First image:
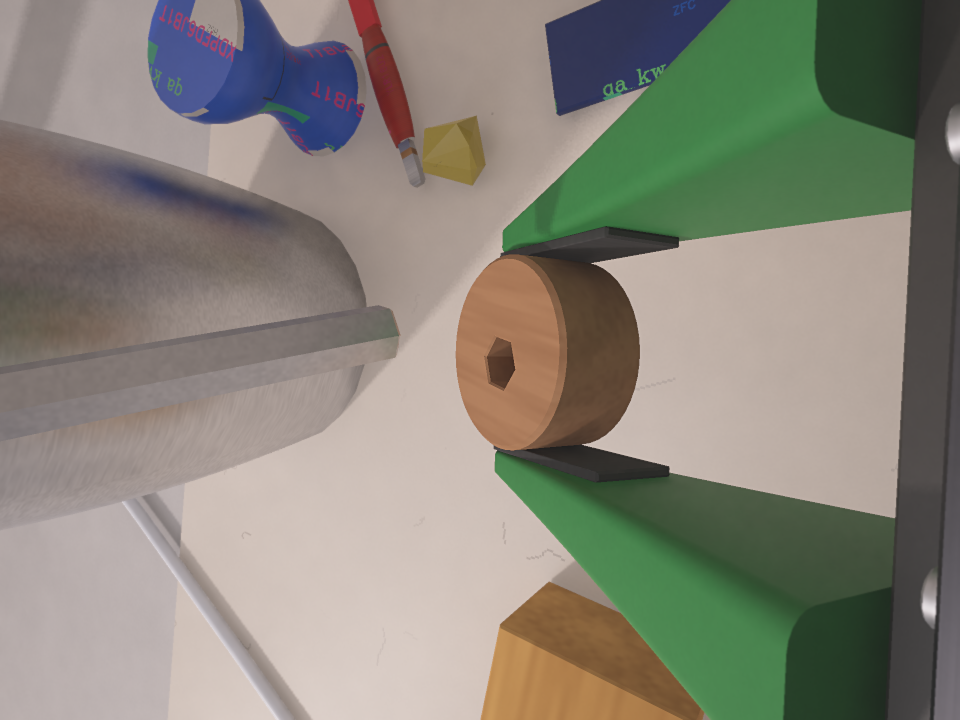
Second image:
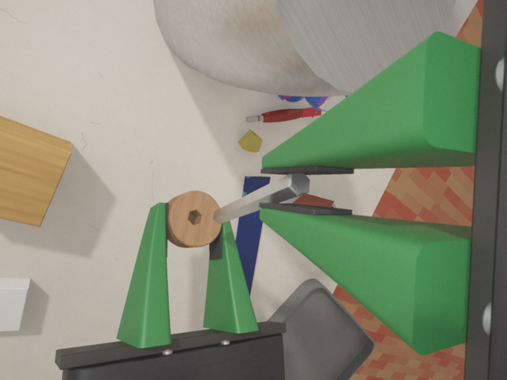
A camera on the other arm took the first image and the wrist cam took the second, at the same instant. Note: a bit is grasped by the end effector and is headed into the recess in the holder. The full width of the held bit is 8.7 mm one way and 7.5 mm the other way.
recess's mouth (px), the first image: (499, 362)
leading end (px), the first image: (390, 330)
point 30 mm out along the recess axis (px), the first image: (328, 361)
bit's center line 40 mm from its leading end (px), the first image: (86, 387)
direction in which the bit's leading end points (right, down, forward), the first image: [0.84, -0.20, 0.50]
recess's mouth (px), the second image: (195, 217)
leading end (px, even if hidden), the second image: (219, 216)
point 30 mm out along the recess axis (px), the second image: (220, 211)
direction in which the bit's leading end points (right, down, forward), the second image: [-0.40, 0.19, 0.90]
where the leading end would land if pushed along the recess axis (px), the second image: (202, 220)
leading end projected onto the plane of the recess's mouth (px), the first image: (503, 334)

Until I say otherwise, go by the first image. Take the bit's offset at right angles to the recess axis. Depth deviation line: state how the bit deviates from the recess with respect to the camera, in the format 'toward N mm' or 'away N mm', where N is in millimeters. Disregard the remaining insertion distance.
toward 1.3 mm

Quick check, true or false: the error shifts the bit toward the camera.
True

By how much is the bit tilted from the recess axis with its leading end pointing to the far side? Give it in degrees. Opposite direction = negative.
-1

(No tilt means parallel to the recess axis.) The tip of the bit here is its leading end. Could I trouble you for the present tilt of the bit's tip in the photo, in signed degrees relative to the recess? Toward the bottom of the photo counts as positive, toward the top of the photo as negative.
-12°

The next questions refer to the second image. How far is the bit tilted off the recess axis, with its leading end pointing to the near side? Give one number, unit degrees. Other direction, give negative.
-11

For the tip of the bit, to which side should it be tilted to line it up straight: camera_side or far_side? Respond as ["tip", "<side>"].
["tip", "camera_side"]
